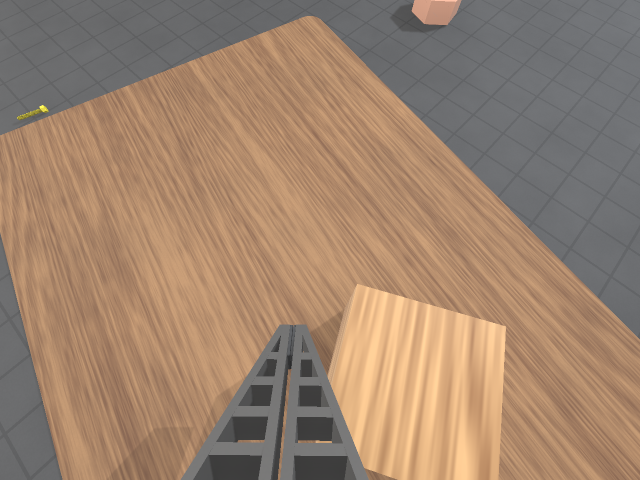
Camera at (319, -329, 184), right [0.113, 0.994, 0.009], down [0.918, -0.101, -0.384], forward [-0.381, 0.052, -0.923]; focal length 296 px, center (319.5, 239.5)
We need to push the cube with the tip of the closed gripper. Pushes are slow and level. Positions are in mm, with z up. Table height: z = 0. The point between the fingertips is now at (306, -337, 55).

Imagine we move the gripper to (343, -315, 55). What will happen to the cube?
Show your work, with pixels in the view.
The push goes from (293, 331) to (361, 429).
In the view, it goes mostly down.
The center of mass is at (397, 379). Projected to the push's height, it's at (412, 382).
The push's line passes left of the center of mass.
Pushing down, left of the center of mass, turns it counterclockwise.
Answer: It slides, and turns counterclockwise by about 35° (seen from above).
